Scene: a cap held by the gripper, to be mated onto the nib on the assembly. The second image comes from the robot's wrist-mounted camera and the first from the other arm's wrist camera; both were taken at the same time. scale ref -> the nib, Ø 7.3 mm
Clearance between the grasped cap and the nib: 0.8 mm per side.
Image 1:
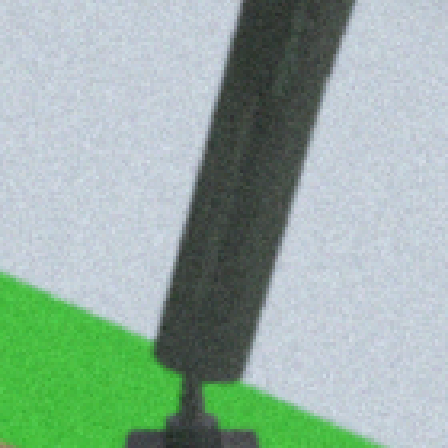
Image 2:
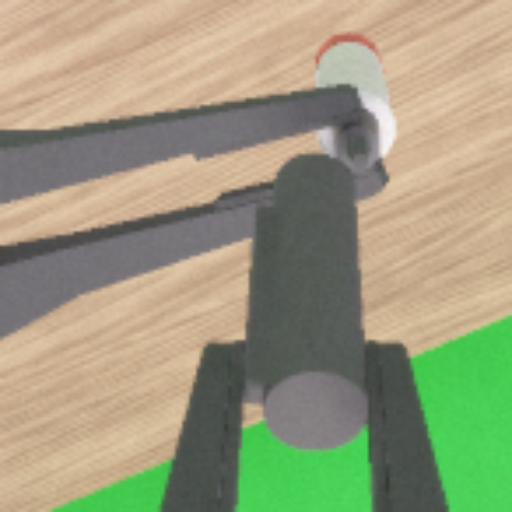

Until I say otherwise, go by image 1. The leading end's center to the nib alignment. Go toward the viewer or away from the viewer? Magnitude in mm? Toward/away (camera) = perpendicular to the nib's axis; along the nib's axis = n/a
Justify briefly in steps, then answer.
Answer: Image 1: leading end at (197, 364), nib at (192, 366)
Image 2: leading end at (314, 186), nib at (359, 161)
Let g be the gap along the axis, d the offset away from image 1's camera, and s the offset to the right in image 1
s ≈ 0.7 mm
In image 1 it looks 0.3 mm out along the axis: 0.96 g + 0.28 d = 0.3
In image 2 it looks -6.6 mm across the axis (right is positive): 0.98 d + 0.22 s = -6.6
Solving: g = 2.3 mm, d = -6.9 mm
Answer: 6.9 mm away
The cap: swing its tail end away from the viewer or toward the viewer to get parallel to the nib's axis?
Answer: Away
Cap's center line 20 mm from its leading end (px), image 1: (241, 202)
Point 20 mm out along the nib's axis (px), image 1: (192, 205)
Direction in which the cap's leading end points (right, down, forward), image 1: [-0.24, 0.92, 0.29]
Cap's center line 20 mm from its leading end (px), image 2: (314, 272)
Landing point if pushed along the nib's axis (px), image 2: (314, 181)
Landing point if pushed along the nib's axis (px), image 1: (197, 383)
